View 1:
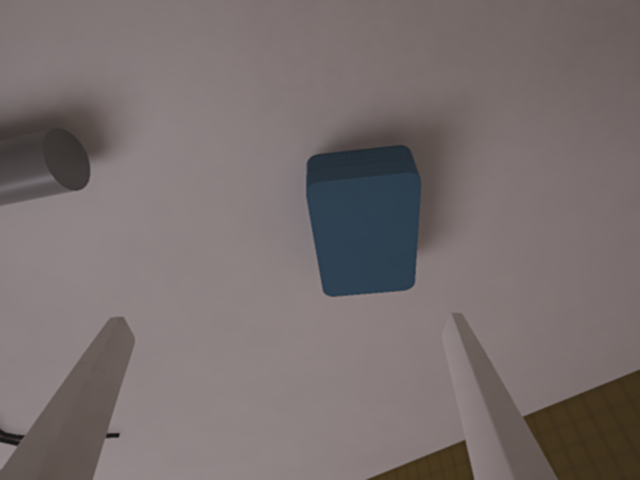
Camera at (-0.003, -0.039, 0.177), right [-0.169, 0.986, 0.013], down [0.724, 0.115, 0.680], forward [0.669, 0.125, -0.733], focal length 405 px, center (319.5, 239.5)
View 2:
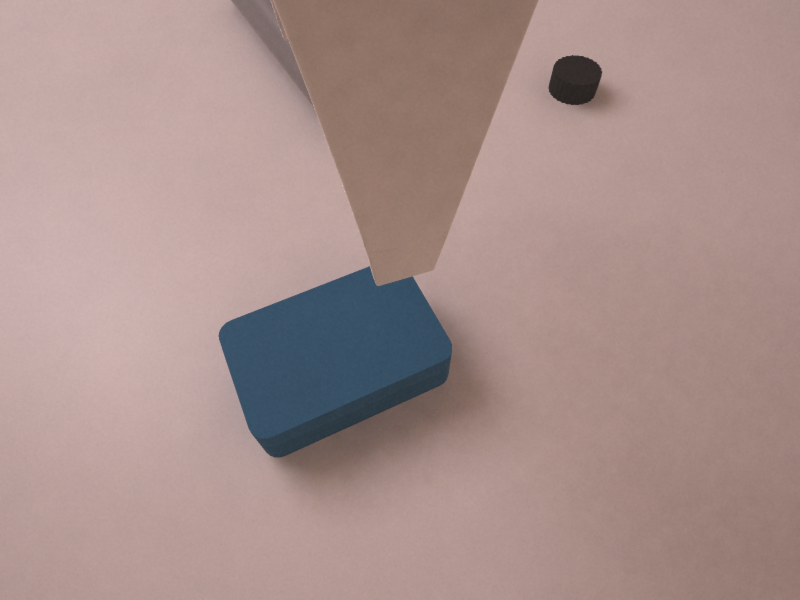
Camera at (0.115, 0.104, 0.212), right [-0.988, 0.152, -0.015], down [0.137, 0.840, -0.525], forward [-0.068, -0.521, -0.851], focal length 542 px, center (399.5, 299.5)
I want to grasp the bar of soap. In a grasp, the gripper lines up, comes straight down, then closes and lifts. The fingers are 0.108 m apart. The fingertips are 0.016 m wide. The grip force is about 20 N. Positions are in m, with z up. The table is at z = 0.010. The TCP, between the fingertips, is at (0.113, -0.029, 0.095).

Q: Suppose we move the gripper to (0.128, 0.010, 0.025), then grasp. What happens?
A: It's held firmly, and lifts cleanly.

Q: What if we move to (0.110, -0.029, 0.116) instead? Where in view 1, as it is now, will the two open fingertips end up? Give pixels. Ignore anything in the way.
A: (107, 379) and (468, 374)

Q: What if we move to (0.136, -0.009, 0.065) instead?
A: (209, 304) and (454, 301)

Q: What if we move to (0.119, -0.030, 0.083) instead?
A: (140, 308) and (429, 305)

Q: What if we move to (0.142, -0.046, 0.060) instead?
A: (126, 296) and (368, 293)

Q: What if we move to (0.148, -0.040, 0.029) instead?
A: (160, 256) and (370, 254)

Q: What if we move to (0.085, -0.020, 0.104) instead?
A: (138, 299) and (520, 295)

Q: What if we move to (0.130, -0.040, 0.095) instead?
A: (104, 351) and (400, 347)
